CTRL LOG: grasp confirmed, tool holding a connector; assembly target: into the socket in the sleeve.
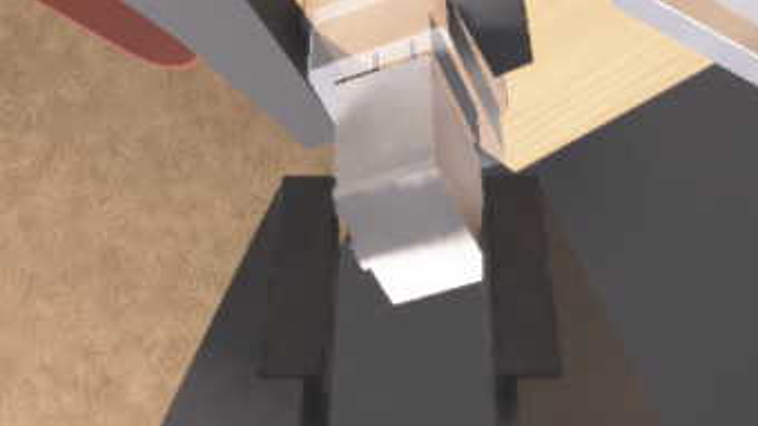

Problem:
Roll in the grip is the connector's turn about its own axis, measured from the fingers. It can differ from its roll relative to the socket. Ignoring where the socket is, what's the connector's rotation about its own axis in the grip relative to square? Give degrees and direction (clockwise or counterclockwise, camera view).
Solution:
22° counterclockwise
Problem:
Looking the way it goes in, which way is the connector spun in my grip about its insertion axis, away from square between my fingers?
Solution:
Counterclockwise
